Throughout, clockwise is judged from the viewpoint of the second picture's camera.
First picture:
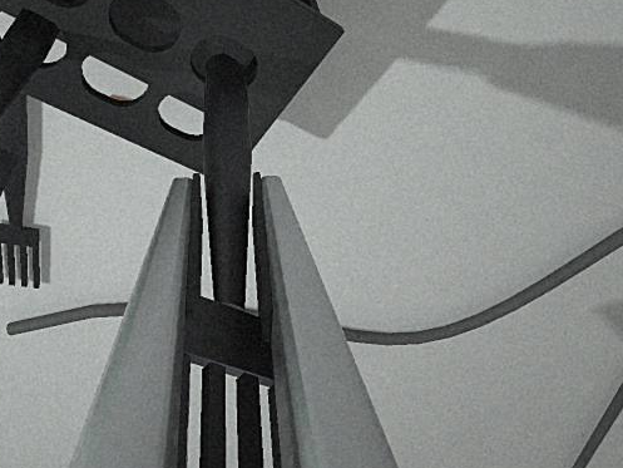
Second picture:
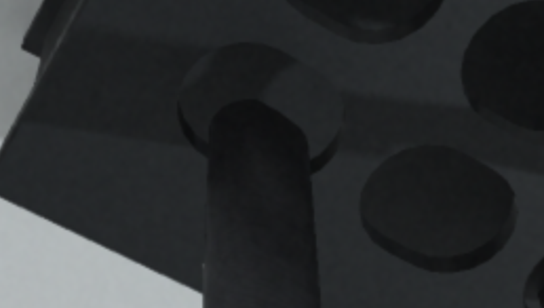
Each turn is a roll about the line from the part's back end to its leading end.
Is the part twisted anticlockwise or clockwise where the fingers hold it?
Clockwise
